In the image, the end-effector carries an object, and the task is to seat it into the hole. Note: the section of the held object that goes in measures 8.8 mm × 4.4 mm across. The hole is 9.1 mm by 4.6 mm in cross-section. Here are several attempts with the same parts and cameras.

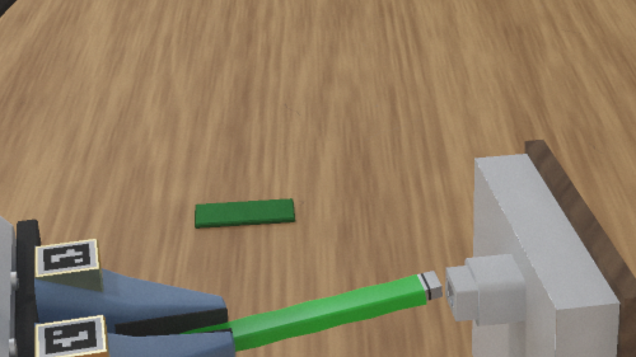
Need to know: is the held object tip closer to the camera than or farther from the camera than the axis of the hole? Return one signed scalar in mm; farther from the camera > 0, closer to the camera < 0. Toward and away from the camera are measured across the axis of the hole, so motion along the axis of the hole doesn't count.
1.3

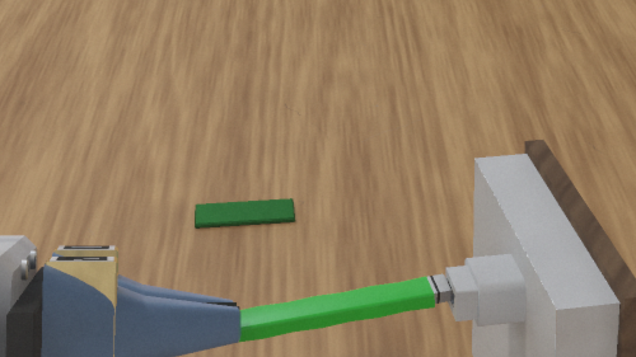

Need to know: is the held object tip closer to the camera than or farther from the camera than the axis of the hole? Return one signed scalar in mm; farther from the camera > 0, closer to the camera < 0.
1.3

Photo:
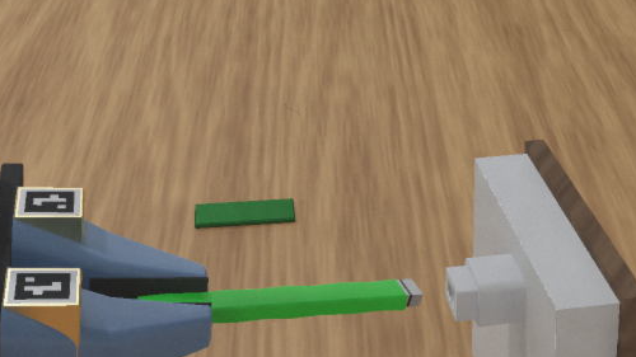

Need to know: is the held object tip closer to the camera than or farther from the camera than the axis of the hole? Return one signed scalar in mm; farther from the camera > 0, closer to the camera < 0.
-0.8

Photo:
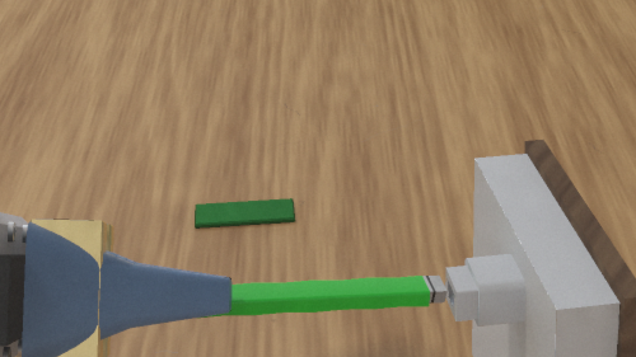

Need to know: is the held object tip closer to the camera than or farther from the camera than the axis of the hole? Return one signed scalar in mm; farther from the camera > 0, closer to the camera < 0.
-1.2

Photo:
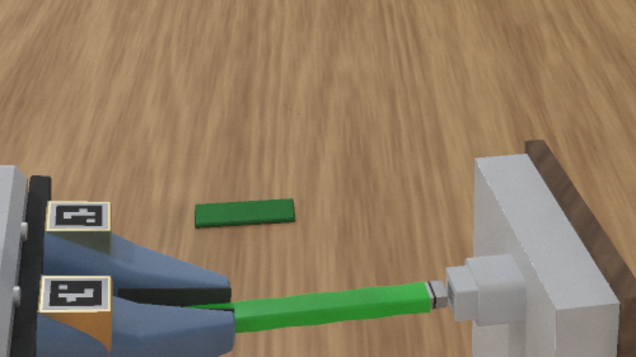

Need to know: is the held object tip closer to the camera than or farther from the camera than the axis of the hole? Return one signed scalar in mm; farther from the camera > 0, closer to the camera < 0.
0.0

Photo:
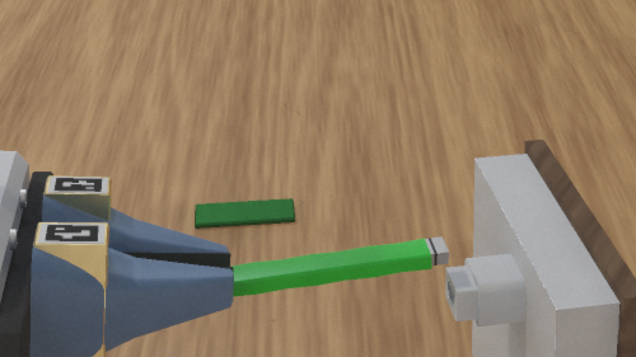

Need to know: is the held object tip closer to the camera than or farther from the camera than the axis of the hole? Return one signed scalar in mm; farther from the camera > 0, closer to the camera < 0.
-6.2

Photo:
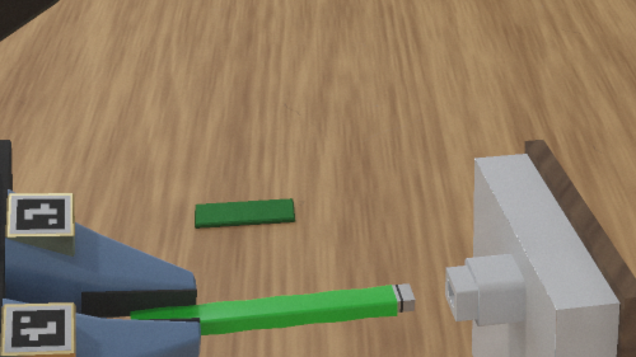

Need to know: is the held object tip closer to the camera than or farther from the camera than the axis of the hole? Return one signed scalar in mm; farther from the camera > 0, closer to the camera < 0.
0.1

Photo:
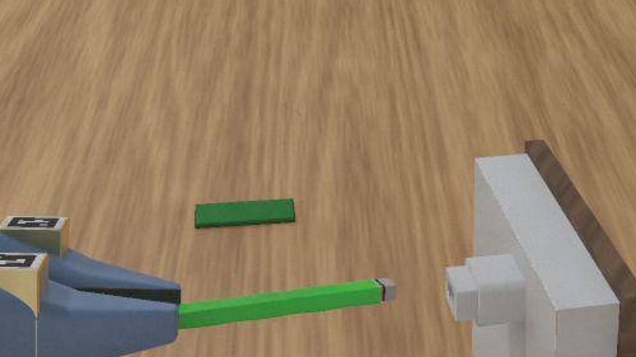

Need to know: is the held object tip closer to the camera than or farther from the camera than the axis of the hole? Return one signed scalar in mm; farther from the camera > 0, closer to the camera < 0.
1.3
